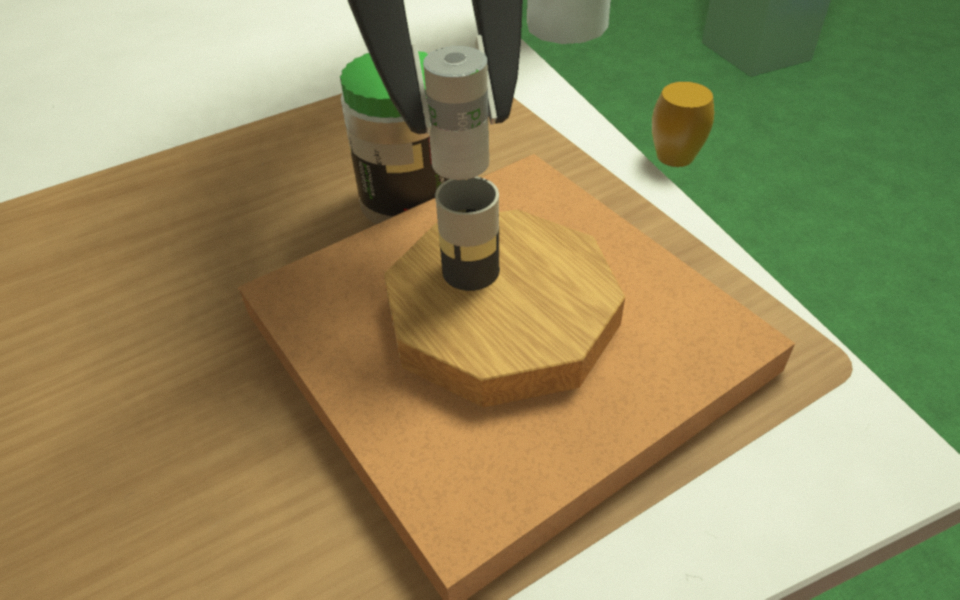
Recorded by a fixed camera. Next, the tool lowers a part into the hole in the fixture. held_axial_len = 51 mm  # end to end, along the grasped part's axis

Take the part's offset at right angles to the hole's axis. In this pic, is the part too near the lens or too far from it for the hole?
Too far
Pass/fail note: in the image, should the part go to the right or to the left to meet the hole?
To the right
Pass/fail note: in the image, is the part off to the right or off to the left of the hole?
Off to the left
